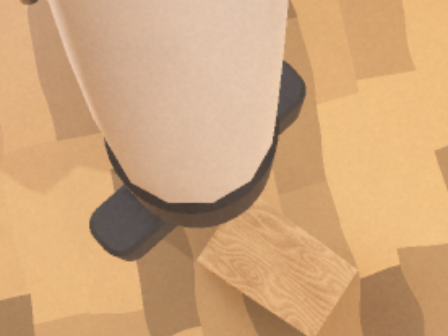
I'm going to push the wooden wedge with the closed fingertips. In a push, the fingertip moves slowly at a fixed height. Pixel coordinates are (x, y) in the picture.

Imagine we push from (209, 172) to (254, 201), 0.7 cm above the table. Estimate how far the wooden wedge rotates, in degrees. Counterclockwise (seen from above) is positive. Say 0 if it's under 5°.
-11
